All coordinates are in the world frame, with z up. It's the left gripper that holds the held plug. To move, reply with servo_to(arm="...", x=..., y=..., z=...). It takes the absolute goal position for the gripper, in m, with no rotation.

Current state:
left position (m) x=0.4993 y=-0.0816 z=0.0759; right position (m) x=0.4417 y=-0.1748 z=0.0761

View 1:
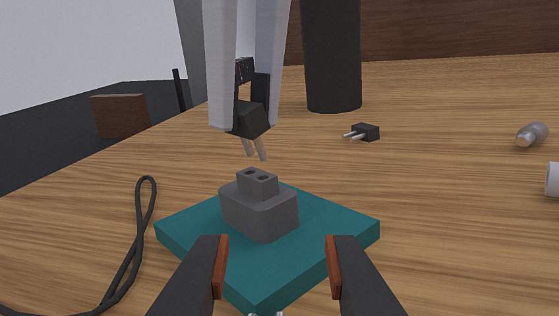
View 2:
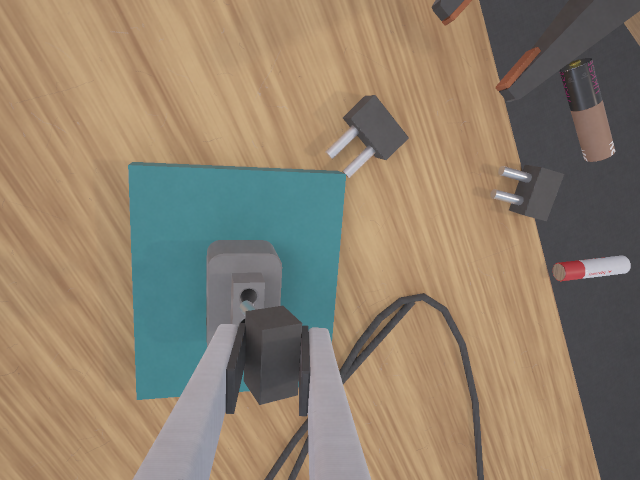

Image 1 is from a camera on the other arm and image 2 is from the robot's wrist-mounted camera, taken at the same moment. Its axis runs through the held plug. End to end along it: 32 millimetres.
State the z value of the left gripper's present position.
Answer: 0.0759
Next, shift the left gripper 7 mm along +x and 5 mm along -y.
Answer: servo_to(arm="left", x=0.5063, y=-0.0866, z=0.0759)
